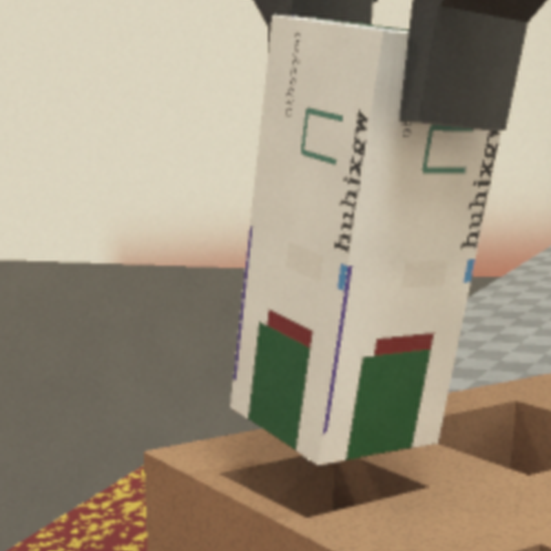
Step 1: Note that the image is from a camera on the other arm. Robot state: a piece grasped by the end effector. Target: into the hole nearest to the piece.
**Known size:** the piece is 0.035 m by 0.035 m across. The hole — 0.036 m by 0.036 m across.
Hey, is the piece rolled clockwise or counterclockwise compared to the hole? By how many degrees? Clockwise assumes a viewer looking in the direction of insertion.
0°
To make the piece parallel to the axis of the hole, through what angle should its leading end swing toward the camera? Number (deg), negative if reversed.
+5
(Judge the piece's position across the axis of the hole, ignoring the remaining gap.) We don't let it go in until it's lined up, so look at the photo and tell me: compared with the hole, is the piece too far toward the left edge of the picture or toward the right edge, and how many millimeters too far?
Toward the right edge, 2.0 mm
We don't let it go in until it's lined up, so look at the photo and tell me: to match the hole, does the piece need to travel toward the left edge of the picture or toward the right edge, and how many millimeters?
Toward the left edge, 2.0 mm
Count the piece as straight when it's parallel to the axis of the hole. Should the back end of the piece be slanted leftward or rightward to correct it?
It should be slanted leftward.
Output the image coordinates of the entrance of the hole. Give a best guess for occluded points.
(322, 480)
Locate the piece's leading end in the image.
(332, 426)
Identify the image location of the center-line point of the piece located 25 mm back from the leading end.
(348, 323)
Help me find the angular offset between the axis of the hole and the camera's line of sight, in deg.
71
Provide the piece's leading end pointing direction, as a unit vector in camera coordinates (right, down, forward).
[-0.10, 0.90, 0.43]
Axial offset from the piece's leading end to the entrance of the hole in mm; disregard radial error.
12.6 mm
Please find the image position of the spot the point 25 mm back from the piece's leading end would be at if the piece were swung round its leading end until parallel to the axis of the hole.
(335, 320)
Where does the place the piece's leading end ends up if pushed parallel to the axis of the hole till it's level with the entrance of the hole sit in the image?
(330, 476)
